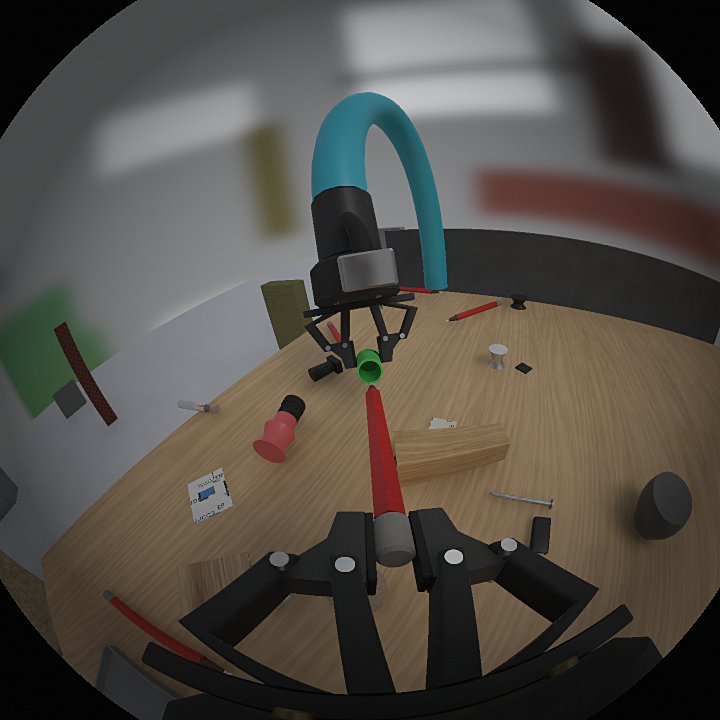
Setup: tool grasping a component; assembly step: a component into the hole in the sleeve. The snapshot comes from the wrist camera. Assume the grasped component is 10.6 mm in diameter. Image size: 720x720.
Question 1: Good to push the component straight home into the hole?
Yes. It's lined up and straight, so push it straight in.
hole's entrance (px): [370, 371]
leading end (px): [371, 383]
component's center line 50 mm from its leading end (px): [375, 412]
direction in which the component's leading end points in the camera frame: [-0.02, -0.23, 0.97]
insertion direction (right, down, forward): [-0.01, -0.23, 0.97]
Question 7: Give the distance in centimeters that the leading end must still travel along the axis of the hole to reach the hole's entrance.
Can't tell exactly at this size: roughly 1.10 to 3.30 cm. A closer look would settle it.
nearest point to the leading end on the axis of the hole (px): [371, 381]
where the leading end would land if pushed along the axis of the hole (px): [369, 374]
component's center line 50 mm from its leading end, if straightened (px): [375, 412]
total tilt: 0 degrees
